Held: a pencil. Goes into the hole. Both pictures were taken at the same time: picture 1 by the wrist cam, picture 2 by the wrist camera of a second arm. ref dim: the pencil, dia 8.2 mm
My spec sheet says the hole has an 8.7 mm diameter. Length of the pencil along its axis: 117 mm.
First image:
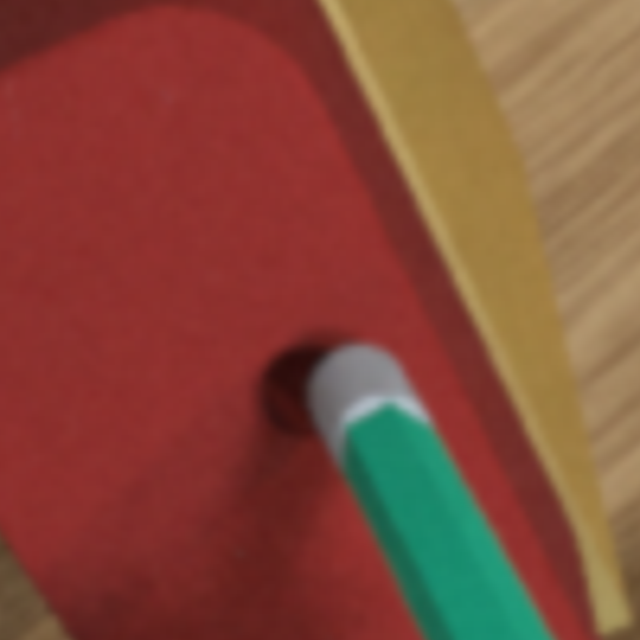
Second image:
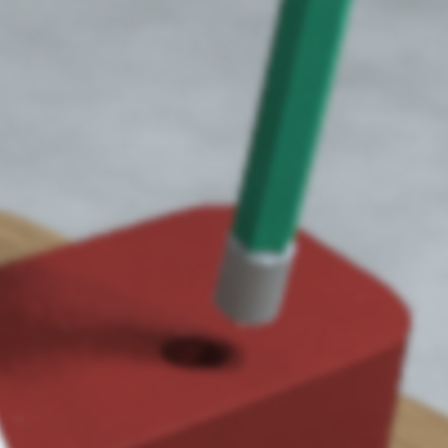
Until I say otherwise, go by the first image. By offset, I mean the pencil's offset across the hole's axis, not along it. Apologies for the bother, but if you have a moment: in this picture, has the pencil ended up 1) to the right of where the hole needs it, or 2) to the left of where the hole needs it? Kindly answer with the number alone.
1
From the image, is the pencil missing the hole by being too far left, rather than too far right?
No
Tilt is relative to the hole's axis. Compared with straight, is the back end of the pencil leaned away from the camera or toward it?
Toward the camera
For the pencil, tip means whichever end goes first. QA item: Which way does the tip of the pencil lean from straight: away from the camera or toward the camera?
The tip leans 2° away from the camera.
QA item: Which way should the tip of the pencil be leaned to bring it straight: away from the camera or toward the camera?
The tip should be leaned 2° toward the camera.
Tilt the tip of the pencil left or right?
Right
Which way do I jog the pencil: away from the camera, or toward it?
away
